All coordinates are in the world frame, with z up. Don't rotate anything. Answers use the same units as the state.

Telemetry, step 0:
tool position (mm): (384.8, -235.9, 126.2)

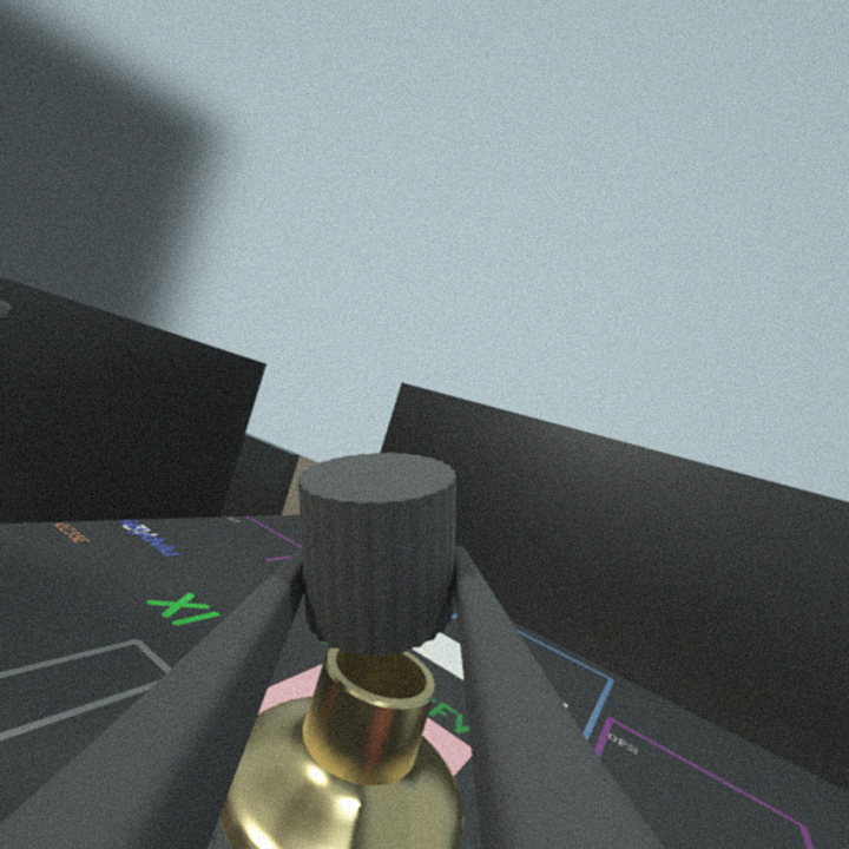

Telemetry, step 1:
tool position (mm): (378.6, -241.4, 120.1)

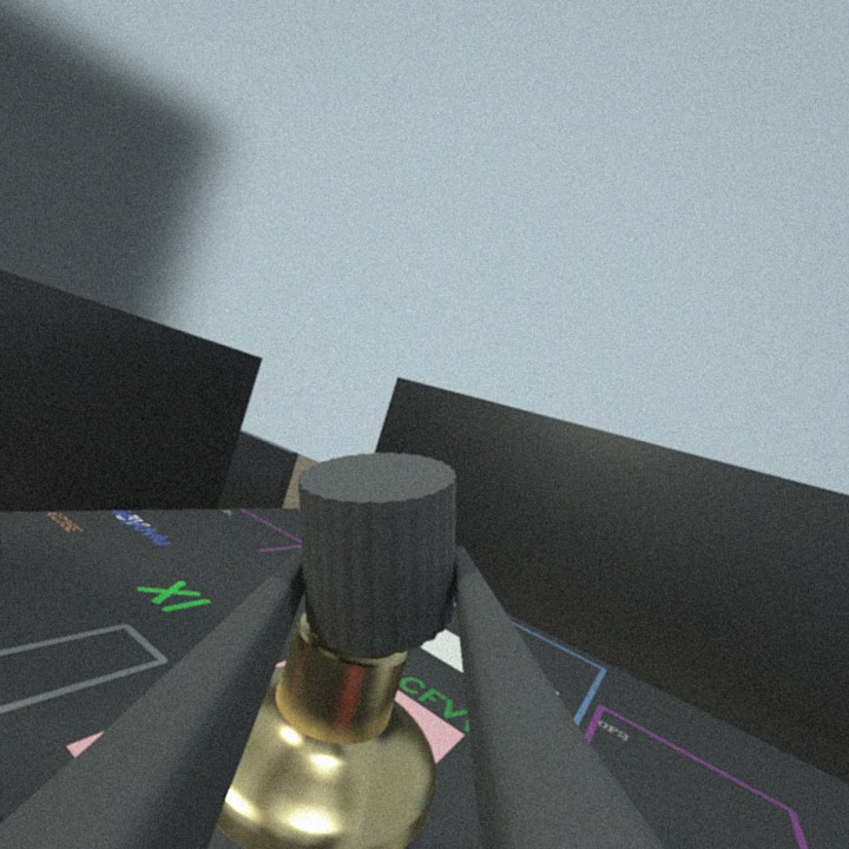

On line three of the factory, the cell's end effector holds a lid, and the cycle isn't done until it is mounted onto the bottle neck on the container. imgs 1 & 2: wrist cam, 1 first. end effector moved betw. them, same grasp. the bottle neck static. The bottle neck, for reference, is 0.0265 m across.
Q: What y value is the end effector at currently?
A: -241.4
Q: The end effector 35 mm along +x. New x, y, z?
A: (413.6, -241.4, 120.1)
